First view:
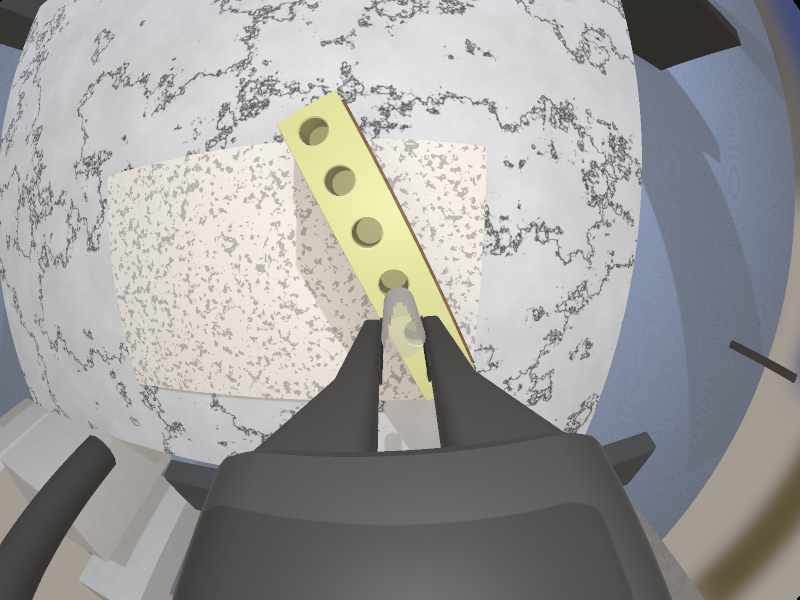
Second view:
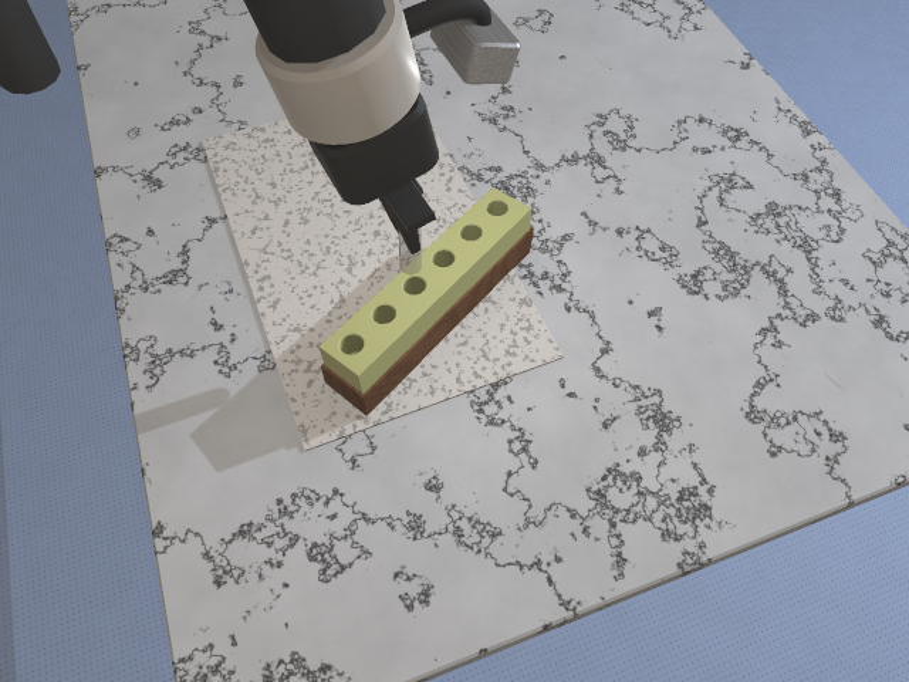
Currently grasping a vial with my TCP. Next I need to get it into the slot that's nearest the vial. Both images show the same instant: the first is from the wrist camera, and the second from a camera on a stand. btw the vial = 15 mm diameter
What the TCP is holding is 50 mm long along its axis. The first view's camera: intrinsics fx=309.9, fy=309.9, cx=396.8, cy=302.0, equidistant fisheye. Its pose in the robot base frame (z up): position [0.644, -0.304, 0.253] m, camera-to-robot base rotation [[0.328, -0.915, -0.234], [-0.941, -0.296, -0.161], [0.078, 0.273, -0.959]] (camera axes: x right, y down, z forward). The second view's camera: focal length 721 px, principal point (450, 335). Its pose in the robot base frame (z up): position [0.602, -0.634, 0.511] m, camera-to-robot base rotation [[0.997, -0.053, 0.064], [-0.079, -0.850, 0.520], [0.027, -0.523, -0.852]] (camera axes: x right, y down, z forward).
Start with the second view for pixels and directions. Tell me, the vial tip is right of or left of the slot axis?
Left
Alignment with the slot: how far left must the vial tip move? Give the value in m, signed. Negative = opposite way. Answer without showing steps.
-0.0010
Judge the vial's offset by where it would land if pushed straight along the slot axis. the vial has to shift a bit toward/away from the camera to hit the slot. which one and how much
away, 3.1 mm
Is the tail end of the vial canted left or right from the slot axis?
Right
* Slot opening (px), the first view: (393, 285)
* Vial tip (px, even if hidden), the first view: (399, 301)
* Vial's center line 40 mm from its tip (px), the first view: (402, 328)
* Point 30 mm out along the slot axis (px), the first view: (393, 301)
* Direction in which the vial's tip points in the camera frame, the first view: [-0.02, -0.25, 0.97]
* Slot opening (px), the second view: (414, 285)
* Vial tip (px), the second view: (410, 267)
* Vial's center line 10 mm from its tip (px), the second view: (410, 257)
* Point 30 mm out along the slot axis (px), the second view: (411, 258)
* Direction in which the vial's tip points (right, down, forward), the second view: [-0.03, 0.57, 0.82]
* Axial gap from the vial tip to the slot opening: 0.0243 m
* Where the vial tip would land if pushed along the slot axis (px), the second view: (413, 288)
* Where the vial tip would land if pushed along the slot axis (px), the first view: (398, 288)
